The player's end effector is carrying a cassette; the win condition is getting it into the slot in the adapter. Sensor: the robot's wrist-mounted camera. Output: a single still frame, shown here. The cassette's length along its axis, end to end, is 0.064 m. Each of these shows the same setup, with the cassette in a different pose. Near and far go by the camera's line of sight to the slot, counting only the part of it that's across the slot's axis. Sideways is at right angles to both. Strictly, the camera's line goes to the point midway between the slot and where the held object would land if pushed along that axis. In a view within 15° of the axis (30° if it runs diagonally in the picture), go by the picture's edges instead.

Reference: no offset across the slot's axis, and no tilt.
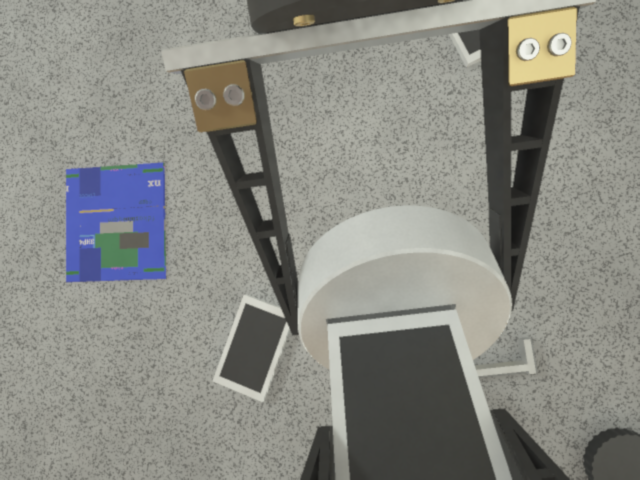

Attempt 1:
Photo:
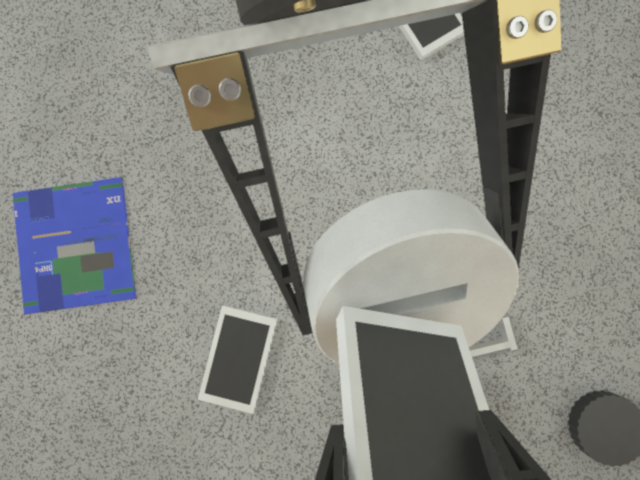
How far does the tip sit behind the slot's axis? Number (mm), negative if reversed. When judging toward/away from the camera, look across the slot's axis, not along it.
2
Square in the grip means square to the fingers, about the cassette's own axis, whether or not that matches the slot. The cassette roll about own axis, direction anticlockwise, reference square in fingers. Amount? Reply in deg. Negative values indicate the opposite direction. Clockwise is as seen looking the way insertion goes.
-25
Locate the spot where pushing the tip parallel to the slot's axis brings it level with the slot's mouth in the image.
[396, 314]
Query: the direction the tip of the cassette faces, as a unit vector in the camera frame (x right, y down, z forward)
[-0.03, -0.66, 0.75]
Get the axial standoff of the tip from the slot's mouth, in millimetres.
3 mm

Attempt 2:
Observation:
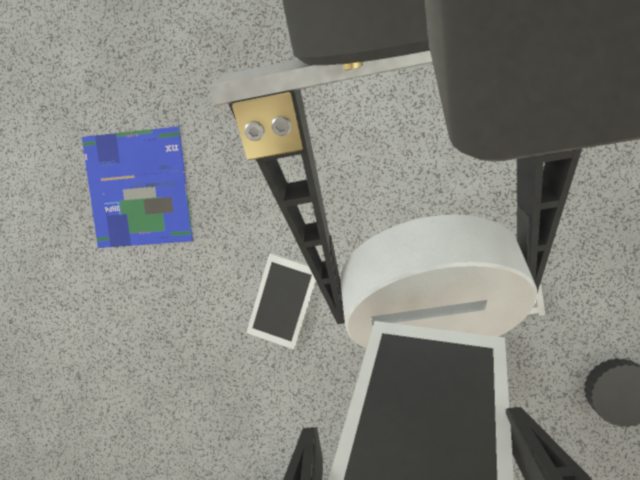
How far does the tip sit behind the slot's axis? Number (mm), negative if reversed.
-10
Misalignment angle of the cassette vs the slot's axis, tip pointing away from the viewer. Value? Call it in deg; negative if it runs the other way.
25
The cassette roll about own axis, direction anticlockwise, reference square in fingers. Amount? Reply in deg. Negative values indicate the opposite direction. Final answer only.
-3
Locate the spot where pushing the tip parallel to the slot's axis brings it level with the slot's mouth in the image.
[427, 298]
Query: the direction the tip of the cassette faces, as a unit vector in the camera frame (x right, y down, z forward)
[0.29, -0.51, 0.81]
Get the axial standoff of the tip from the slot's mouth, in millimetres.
13 mm

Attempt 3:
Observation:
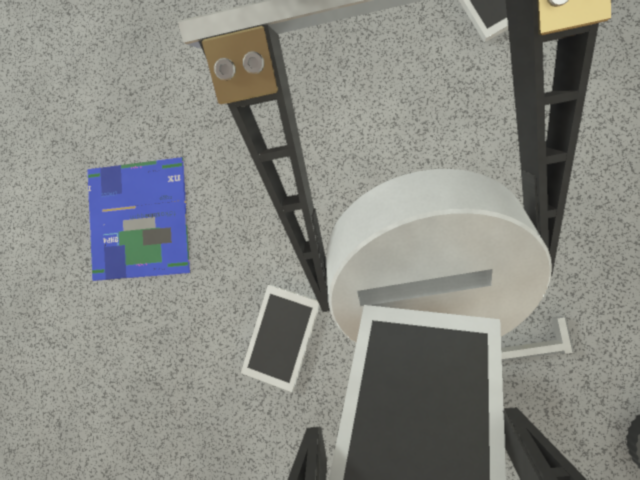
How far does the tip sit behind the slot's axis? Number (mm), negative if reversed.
6
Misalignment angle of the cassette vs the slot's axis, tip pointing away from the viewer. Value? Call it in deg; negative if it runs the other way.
-2
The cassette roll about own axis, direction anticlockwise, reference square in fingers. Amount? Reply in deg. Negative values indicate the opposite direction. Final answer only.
1
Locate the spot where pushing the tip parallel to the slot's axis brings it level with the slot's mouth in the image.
[425, 302]
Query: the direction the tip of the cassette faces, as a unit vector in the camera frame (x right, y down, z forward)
[0.23, -0.73, 0.65]
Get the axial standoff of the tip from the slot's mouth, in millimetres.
6 mm

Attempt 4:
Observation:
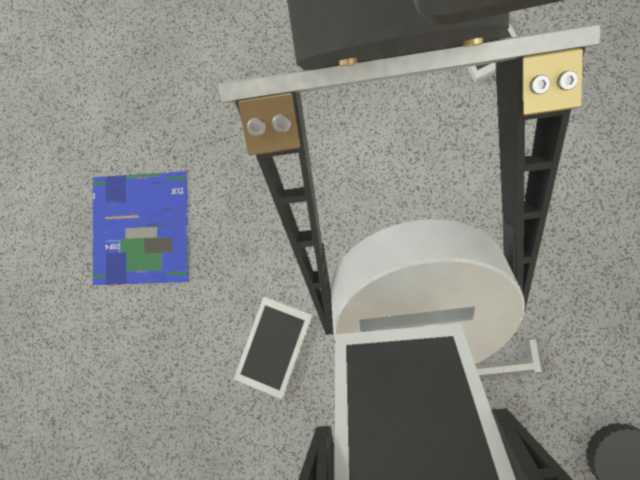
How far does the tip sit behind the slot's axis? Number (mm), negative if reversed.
-10
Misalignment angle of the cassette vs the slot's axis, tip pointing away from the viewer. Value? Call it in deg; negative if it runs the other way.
11
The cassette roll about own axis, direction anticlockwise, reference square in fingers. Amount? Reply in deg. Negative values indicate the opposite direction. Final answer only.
0
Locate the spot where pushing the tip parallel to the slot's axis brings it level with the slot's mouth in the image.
[391, 306]
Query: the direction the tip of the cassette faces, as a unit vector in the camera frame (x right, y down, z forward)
[0.03, -0.51, 0.86]
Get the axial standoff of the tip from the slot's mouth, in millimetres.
12 mm

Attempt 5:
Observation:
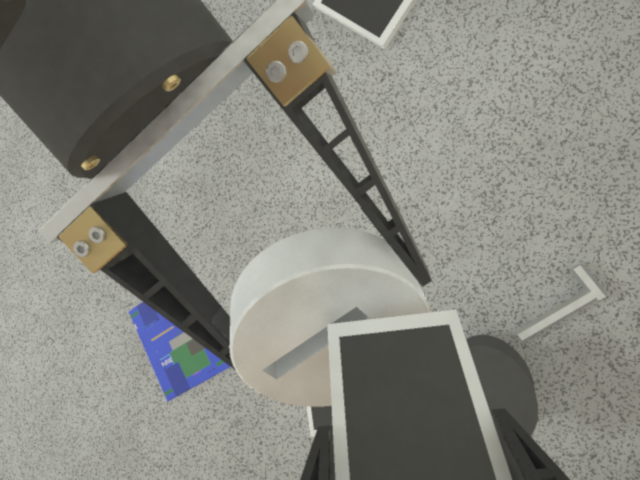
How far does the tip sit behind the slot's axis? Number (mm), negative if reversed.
-6
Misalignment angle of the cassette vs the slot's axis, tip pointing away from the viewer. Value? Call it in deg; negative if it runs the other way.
-4
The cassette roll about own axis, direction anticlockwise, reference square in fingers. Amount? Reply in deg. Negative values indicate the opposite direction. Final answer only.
0
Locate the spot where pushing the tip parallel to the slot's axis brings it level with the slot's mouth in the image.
[387, 312]
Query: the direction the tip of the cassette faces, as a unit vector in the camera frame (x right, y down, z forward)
[-0.03, -0.66, 0.75]
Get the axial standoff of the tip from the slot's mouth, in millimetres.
5 mm

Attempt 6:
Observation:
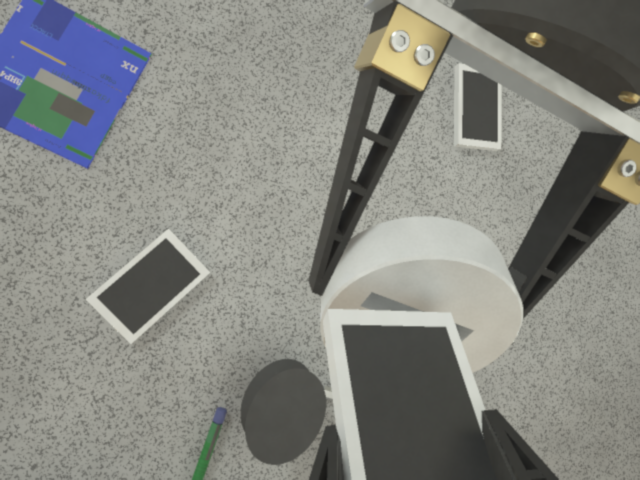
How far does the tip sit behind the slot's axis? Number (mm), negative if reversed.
-12
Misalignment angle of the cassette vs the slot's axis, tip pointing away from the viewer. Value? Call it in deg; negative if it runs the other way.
-10
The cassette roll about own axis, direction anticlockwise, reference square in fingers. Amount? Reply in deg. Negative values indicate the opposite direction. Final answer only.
-20
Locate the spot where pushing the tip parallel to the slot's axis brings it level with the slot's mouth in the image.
[385, 296]
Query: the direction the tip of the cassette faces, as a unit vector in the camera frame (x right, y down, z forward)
[-0.11, -0.74, 0.66]
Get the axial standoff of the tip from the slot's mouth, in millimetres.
8 mm

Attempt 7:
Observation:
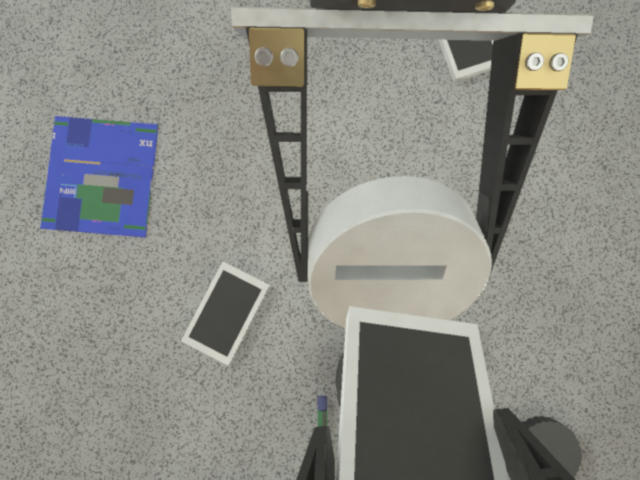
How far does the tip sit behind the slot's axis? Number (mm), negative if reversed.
-6
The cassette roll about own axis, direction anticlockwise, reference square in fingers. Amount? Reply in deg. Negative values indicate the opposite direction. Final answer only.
-14
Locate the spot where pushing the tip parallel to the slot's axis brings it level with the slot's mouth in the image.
[396, 259]
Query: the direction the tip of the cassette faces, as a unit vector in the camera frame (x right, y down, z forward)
[0.09, -0.68, 0.73]
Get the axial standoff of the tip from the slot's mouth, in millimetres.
27 mm
